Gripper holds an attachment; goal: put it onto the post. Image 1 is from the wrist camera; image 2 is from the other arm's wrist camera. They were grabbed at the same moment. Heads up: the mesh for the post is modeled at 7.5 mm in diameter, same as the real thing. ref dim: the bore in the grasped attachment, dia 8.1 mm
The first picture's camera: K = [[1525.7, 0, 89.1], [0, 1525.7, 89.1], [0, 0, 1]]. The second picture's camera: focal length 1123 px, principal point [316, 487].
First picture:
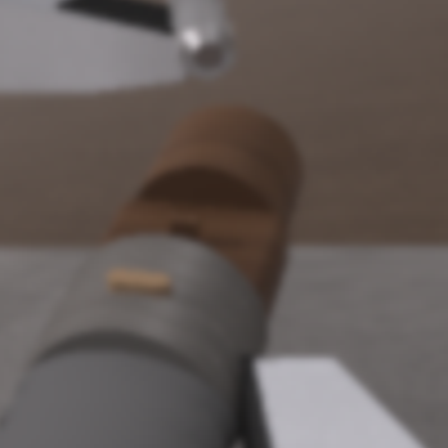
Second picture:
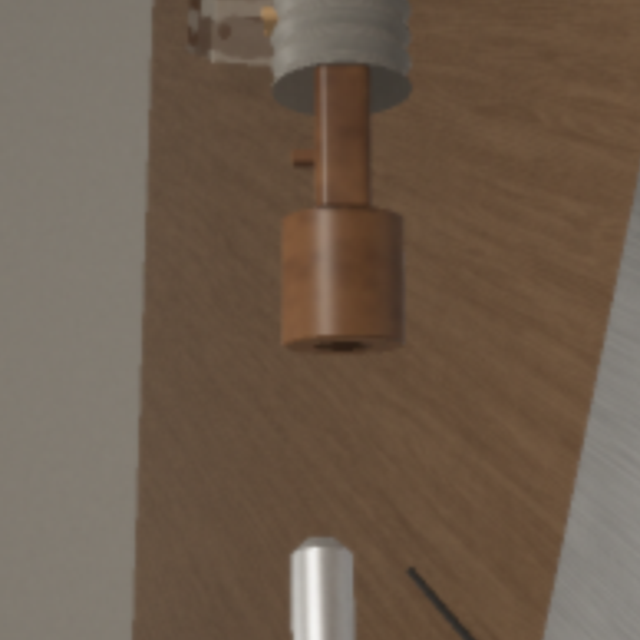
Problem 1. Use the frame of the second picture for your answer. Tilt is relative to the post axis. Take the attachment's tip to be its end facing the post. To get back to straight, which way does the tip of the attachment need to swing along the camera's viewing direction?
Toward the camera
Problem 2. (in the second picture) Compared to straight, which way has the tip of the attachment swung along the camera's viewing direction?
Away from the camera
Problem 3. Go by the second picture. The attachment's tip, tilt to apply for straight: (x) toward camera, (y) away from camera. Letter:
x
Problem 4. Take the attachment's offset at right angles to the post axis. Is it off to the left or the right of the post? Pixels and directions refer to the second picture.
right
